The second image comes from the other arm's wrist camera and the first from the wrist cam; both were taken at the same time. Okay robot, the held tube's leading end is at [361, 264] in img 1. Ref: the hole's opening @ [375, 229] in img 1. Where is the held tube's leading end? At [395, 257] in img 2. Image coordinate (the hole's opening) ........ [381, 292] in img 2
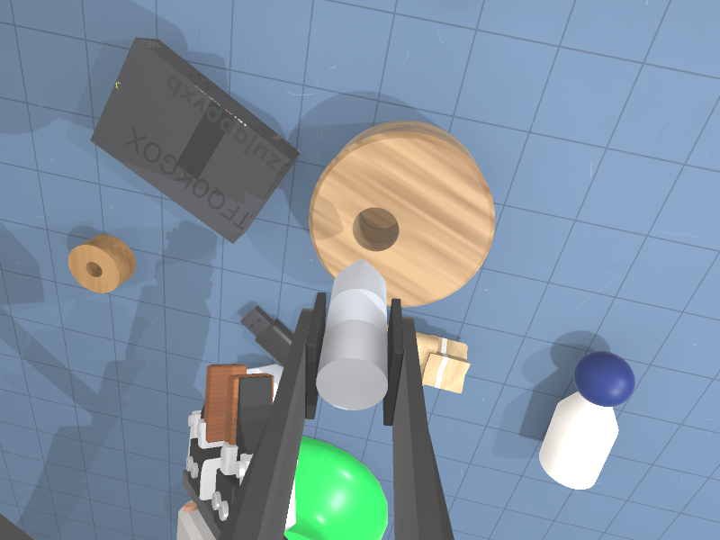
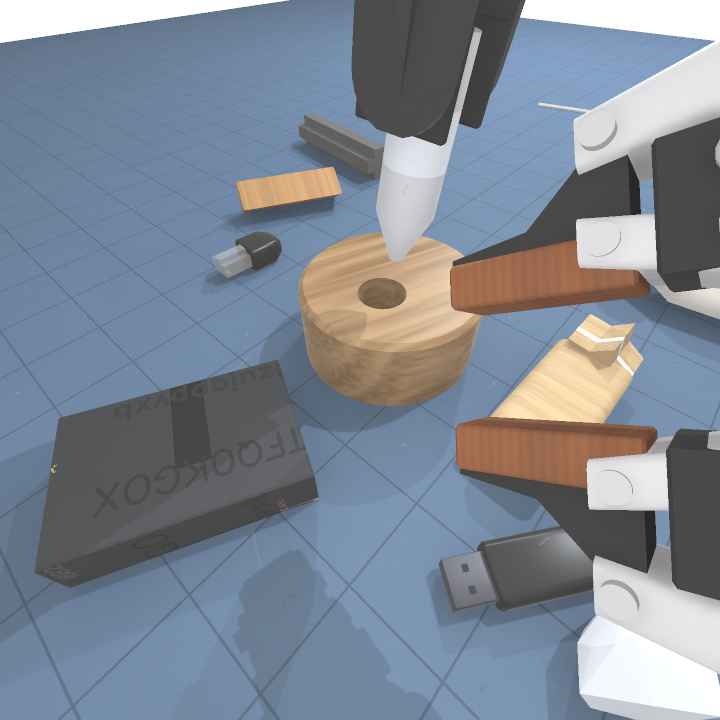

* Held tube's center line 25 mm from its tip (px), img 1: [358, 306]
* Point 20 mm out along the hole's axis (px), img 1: [369, 250]
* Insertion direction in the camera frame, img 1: [0.13, -0.43, 0.89]
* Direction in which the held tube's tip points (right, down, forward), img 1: [0.04, -0.51, 0.86]
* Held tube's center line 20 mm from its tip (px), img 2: [408, 195]
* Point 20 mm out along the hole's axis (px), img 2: [384, 243]
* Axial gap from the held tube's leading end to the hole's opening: 18 mm
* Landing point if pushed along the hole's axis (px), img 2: [392, 303]
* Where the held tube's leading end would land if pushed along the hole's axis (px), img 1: [367, 244]

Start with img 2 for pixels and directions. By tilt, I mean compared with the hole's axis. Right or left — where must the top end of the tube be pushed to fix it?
It must be pushed to the left.

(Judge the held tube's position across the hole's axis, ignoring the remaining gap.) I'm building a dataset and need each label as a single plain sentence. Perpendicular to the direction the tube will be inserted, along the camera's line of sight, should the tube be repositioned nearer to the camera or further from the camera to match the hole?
It should be repositioned further from the camera.

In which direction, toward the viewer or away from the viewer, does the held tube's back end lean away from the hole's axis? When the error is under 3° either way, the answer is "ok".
ok

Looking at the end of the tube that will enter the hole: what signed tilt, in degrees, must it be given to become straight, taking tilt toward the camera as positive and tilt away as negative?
-2.1°

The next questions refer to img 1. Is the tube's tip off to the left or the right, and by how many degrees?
The left, 5.7°
